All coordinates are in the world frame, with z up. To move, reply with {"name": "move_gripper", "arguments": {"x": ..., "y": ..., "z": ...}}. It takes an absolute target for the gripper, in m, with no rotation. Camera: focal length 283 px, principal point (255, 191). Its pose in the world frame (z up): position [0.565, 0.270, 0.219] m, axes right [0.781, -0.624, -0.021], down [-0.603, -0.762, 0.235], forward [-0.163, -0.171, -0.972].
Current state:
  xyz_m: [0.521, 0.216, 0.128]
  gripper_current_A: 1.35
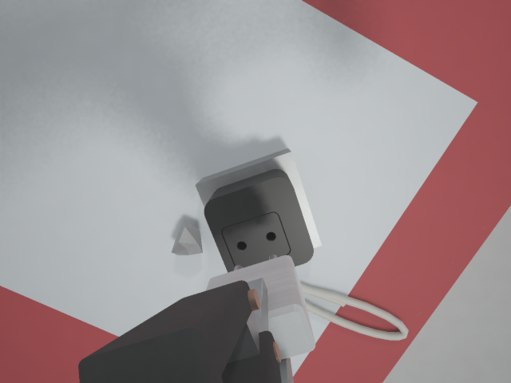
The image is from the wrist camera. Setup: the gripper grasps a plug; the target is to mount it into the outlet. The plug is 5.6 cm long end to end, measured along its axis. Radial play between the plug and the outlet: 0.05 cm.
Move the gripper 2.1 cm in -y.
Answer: {"name": "move_gripper", "arguments": {"x": 0.521, "y": 0.195, "z": 0.128}}
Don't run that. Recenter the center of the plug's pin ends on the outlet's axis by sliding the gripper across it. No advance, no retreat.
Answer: {"name": "move_gripper", "arguments": {"x": 0.521, "y": 0.216, "z": 0.128}}
